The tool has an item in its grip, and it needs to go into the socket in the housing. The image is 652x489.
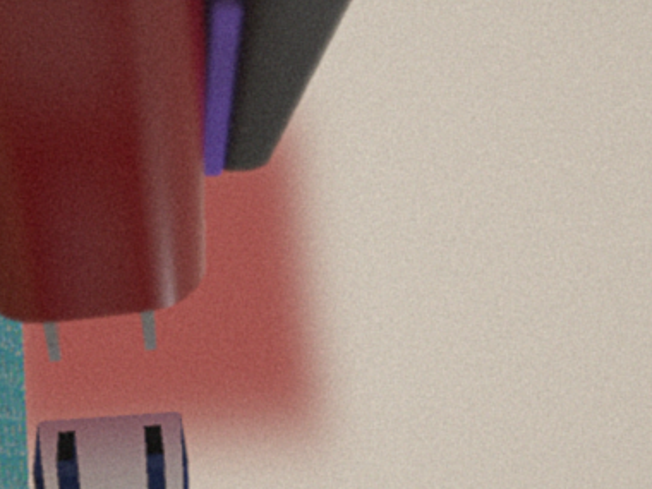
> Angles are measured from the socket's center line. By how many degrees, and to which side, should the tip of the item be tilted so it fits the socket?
2° to the left
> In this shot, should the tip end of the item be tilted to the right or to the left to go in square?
It should be tilted to the left.
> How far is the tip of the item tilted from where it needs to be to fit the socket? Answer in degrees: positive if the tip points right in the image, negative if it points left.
+2°
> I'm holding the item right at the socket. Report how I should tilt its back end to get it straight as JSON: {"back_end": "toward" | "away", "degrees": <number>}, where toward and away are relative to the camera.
{"back_end": "away", "degrees": 18}
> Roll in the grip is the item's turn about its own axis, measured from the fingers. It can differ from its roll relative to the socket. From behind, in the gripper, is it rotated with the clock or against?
against
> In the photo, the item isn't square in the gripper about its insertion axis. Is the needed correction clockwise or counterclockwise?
Clockwise
